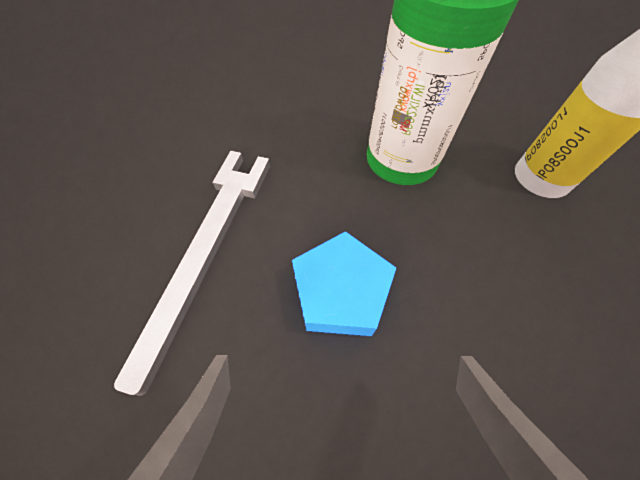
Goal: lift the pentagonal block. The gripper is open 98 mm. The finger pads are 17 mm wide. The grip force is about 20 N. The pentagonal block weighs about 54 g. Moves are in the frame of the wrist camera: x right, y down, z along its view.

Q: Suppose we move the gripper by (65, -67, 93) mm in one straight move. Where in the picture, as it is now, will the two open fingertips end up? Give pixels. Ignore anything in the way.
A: (355, 226) and (489, 226)

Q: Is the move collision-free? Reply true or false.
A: false
